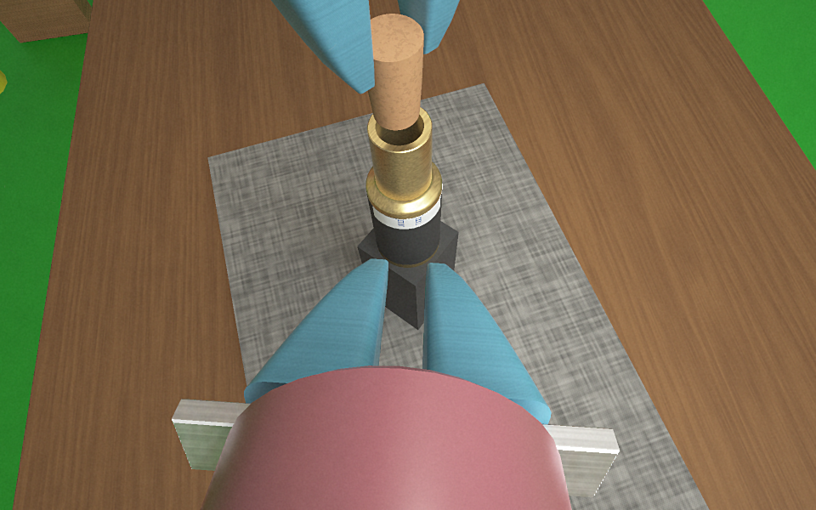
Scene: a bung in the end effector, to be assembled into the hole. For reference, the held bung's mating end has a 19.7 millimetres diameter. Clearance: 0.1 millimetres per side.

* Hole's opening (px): (399, 125)
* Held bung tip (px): (396, 111)
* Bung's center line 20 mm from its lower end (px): (393, 71)
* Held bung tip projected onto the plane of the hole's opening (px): (398, 135)
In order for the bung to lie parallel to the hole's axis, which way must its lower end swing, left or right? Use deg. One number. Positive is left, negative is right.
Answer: 0
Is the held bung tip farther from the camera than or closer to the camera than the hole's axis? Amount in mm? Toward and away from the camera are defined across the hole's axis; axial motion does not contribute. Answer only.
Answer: 4.7 mm closer
